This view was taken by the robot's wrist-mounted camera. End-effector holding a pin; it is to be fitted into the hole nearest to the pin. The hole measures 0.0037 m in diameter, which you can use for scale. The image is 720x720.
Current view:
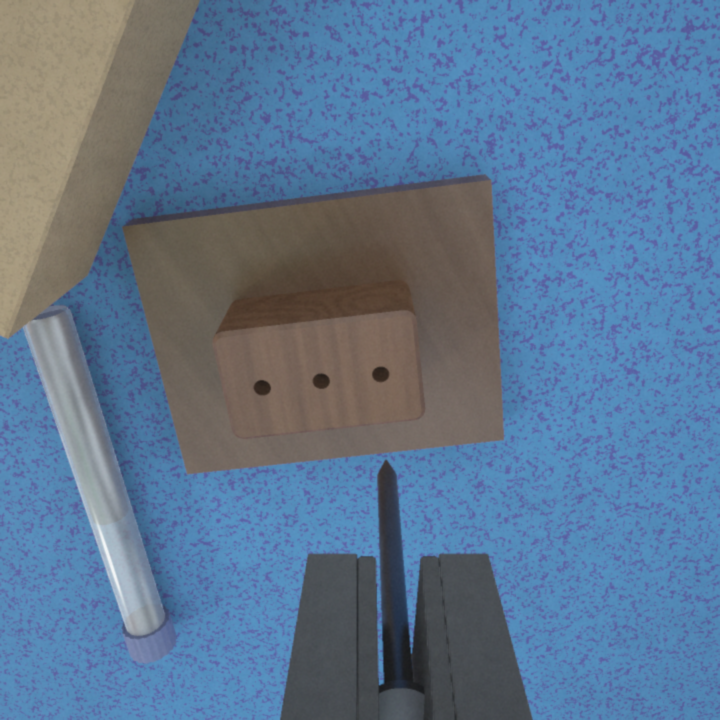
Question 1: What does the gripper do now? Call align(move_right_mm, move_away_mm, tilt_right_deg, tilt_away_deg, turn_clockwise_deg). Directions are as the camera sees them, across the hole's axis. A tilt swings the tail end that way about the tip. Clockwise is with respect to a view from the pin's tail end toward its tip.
align(0.1, 0.0, 0, 0, 0)
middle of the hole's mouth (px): [380, 374]
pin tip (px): [386, 460]
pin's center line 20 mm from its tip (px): [390, 537]
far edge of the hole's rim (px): [381, 382]
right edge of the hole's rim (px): [389, 373]
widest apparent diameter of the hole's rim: 18 px
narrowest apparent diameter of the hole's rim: 16 px
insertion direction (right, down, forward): [0.00, -0.40, 0.92]
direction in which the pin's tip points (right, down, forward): [0.00, -0.40, 0.92]
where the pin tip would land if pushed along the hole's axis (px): [380, 374]
